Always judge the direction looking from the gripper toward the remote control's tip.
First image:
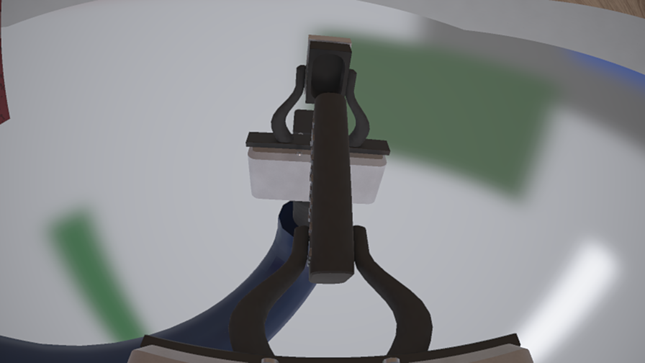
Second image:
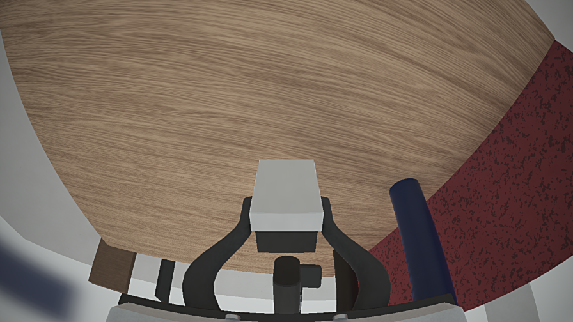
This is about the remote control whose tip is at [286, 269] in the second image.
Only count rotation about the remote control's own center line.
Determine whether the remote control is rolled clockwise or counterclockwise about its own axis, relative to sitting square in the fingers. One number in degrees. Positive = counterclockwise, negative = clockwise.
-7
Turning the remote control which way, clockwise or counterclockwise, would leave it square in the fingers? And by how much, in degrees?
counterclockwise, 7°
